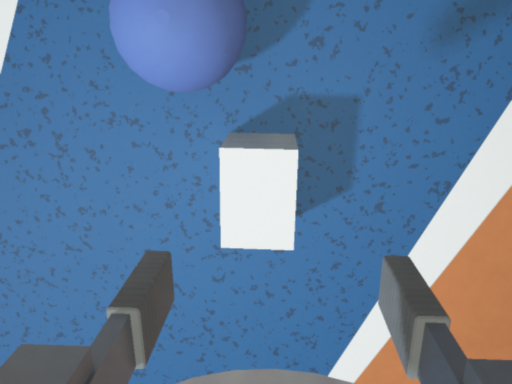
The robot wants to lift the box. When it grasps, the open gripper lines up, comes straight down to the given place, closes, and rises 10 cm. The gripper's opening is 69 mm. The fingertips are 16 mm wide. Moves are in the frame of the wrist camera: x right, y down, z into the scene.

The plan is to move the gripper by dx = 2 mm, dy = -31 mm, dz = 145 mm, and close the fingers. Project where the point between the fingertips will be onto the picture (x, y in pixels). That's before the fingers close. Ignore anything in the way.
[268, 189]

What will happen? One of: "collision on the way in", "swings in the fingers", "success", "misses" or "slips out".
success
